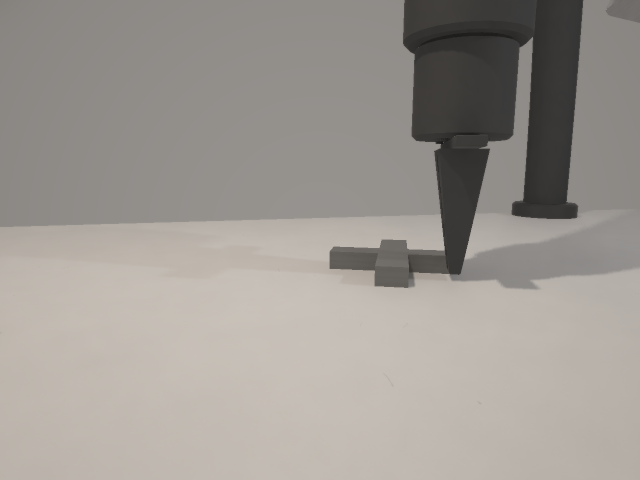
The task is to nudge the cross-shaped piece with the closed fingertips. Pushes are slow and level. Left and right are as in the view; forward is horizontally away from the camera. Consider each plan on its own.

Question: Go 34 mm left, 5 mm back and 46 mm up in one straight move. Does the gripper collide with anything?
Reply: No

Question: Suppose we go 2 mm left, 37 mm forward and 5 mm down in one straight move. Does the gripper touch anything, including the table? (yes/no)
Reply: yes

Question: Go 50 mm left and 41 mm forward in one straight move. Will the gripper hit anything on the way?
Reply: Yes.

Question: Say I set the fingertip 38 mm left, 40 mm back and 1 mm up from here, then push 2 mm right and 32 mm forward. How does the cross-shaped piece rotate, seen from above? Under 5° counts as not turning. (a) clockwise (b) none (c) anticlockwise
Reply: b

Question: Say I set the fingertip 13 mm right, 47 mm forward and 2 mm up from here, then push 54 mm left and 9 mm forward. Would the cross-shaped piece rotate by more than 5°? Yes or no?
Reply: Yes

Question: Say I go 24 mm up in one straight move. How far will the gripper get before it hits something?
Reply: All the way

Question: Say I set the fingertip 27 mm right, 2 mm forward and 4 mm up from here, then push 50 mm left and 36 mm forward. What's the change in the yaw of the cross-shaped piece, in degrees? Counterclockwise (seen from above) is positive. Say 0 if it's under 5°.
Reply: 15

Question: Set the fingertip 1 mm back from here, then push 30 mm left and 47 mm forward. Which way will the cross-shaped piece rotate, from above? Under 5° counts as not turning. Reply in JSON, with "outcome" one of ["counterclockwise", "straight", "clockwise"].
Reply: {"outcome": "counterclockwise"}

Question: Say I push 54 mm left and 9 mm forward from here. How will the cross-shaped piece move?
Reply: It slides, and turns clockwise by about 30° (seen from above).

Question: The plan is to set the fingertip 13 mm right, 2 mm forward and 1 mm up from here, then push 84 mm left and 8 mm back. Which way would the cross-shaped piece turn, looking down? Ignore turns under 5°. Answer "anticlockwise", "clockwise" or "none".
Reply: clockwise

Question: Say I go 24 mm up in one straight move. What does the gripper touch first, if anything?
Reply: Nothing

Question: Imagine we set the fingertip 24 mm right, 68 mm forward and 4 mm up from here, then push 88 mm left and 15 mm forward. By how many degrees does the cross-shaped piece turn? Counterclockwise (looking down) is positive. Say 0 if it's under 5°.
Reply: 43
